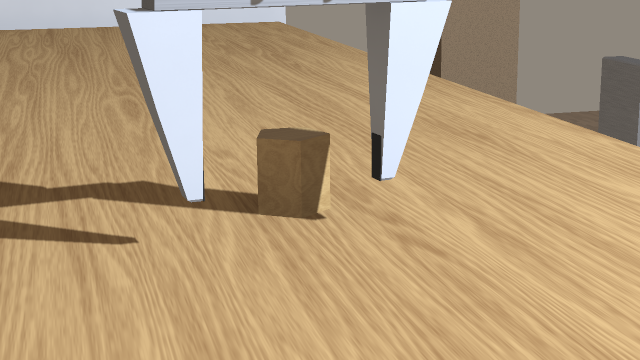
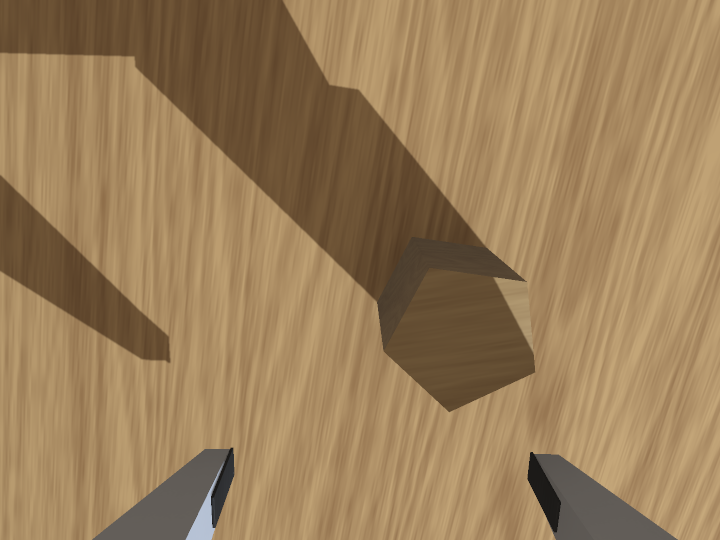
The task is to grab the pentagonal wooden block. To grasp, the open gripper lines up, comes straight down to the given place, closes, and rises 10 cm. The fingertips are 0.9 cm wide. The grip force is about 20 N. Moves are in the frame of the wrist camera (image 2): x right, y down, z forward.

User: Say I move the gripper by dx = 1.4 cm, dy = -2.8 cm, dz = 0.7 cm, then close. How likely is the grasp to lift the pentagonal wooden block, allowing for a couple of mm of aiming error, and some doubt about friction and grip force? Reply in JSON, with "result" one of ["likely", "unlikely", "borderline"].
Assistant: {"result": "unlikely"}

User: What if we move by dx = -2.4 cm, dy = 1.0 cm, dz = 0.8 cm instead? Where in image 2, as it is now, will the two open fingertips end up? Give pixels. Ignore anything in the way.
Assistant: [162, 484] and [443, 488]

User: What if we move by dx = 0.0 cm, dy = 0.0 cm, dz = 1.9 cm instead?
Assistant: [247, 440] and [510, 444]
